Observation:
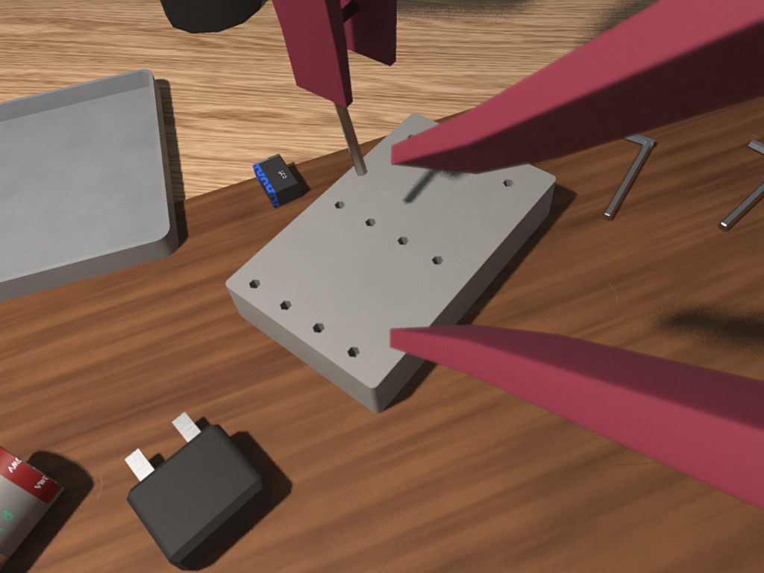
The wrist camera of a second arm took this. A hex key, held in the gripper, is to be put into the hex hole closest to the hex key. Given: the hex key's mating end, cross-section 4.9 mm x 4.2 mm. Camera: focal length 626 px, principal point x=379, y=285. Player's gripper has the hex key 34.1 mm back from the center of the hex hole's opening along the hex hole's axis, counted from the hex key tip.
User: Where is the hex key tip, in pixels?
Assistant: x=362, y=173
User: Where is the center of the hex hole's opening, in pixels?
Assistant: x=370, y=222
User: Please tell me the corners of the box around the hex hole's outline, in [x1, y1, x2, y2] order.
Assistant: [365, 218, 375, 226]
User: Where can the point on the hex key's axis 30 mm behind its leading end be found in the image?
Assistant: x=342, y=112
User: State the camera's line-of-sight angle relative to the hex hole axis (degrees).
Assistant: 41.7 degrees
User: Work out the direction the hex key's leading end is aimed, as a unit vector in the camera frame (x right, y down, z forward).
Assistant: [0.24, 0.65, 0.72]
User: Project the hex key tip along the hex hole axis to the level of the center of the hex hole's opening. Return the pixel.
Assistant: x=369, y=226
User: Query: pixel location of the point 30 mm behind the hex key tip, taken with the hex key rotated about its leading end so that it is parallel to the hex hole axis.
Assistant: x=354, y=115
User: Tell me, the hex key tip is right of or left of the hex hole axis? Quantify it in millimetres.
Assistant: left, 0.6 mm
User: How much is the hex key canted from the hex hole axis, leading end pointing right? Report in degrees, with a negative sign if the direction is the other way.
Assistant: 8.2
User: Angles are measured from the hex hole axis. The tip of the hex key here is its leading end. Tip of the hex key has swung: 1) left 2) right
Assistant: 2
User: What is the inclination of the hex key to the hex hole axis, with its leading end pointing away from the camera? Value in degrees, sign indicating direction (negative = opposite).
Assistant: -7.1
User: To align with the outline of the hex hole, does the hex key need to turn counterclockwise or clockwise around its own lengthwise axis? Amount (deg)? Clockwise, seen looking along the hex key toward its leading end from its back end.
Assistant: Can't tell exactly from this view: somewhere between 23.0 degrees clockwise and 7.0 degrees counterclockwise. I'd look again from closer, or from another side.
